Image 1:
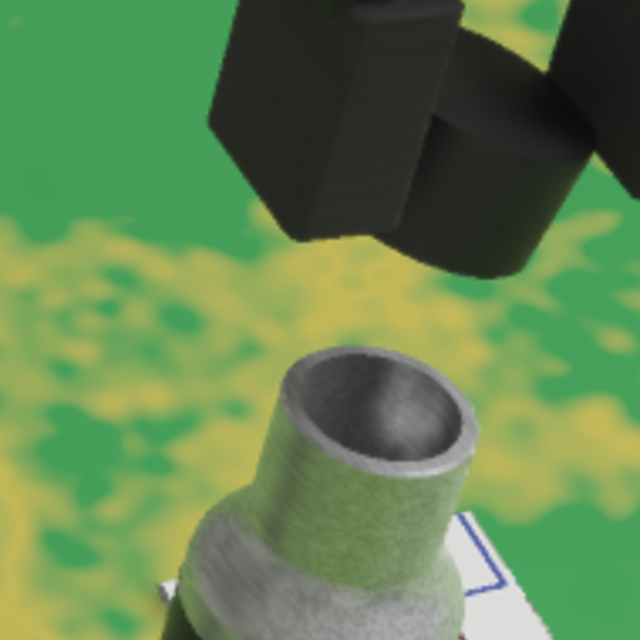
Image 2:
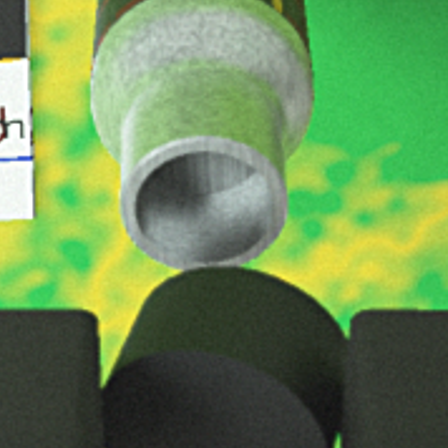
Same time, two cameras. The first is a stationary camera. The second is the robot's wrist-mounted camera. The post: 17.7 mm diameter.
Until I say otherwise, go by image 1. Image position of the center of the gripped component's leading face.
[412, 203]

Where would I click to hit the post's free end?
[380, 407]

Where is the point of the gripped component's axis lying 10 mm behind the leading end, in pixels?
[469, 106]

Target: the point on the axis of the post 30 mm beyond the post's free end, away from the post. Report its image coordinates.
[467, 131]

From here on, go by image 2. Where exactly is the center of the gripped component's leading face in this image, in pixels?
[244, 353]

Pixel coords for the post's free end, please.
[204, 209]

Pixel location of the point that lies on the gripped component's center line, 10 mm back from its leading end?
[216, 426]

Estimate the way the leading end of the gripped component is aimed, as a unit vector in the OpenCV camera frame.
[0.27, -0.64, 0.72]

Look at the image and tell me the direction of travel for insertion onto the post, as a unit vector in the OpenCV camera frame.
[0.00, -0.65, 0.76]

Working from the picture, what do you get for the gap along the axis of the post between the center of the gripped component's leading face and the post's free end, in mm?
23.2 mm

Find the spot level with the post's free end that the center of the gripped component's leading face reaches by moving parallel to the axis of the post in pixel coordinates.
[237, 205]

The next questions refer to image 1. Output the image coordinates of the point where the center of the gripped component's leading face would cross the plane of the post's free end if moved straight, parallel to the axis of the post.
[347, 415]

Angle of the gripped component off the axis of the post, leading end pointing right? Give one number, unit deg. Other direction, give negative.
-12

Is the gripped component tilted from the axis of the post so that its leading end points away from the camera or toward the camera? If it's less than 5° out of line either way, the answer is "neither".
Toward

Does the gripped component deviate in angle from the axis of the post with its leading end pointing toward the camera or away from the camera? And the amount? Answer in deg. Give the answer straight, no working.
Toward, 11°

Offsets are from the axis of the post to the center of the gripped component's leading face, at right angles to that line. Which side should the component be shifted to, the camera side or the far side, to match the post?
The far side, 2.5 mm.

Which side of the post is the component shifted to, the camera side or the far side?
The camera side, 2.5 mm.
